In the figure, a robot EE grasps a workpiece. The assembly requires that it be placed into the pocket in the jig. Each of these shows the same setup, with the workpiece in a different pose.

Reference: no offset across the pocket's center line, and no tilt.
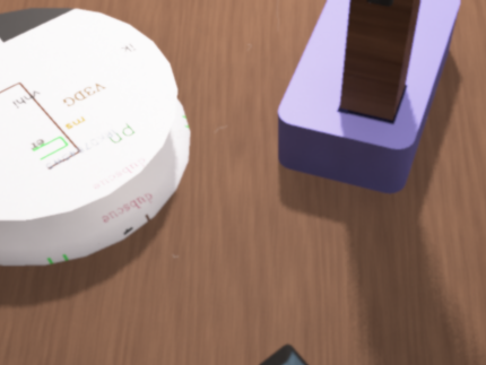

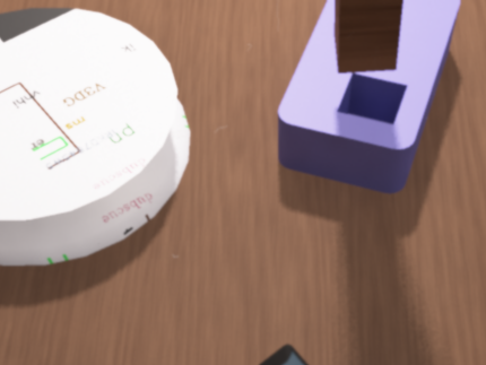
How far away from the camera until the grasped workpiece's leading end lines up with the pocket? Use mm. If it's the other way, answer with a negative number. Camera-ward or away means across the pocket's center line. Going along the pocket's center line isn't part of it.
-0.6
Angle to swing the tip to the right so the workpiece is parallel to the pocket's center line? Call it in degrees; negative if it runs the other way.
-2.8
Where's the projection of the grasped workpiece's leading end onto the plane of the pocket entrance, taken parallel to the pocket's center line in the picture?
(359, 95)

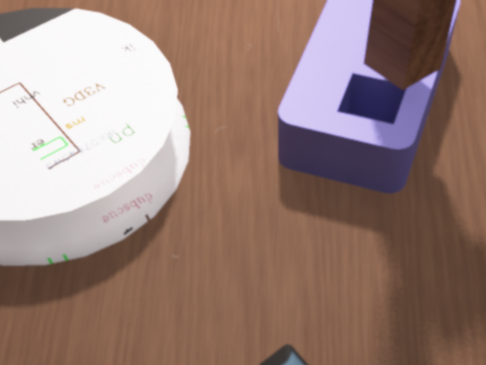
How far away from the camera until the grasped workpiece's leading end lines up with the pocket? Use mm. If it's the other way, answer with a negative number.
-8.5
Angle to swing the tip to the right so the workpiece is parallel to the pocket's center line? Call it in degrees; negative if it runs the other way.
+0.8
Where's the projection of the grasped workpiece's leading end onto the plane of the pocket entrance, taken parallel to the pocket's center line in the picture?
(399, 83)

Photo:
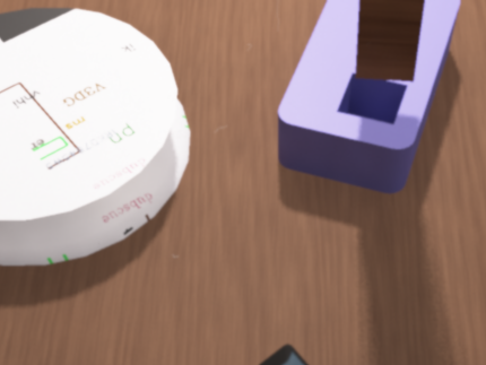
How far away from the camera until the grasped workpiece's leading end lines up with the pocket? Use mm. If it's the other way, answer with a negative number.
+0.5
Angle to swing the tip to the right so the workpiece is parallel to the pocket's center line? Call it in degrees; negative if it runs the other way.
-2.4
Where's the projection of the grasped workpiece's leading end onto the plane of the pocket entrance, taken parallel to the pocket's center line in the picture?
(380, 100)

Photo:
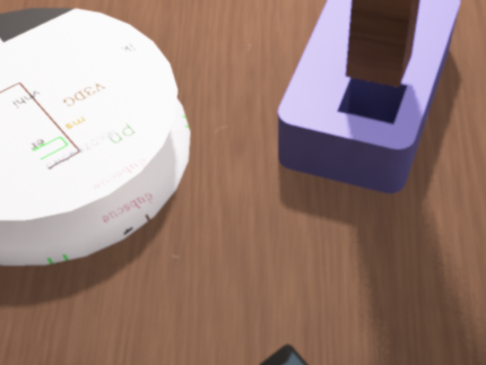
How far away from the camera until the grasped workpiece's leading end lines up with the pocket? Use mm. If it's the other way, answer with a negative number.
-6.3
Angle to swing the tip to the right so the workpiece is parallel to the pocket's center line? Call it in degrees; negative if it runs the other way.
-1.3
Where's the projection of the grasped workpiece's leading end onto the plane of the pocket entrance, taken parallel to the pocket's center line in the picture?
(376, 84)

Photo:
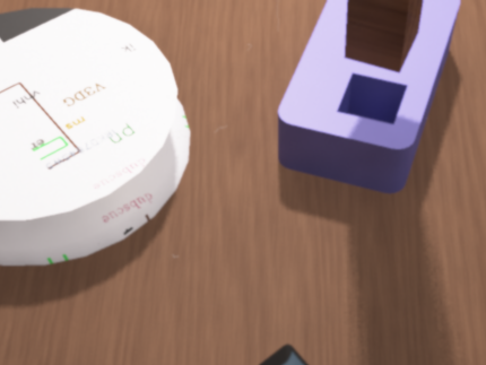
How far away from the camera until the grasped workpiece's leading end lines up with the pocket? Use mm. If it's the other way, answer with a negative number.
-2.1
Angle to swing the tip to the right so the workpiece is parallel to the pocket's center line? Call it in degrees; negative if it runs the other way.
-1.7
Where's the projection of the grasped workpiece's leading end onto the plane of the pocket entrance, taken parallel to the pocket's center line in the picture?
(374, 94)

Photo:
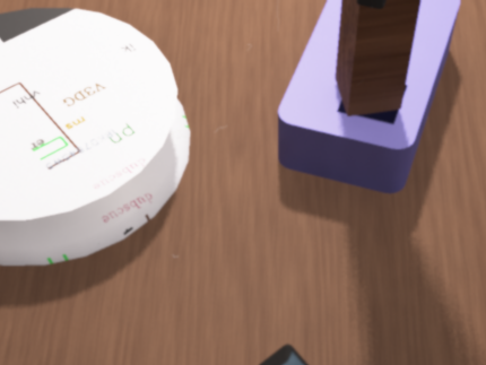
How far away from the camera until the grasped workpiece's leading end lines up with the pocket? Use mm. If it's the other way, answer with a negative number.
-0.2
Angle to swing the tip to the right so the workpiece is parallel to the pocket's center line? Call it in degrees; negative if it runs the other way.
0.0
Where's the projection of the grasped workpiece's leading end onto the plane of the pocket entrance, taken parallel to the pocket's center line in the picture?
(367, 97)
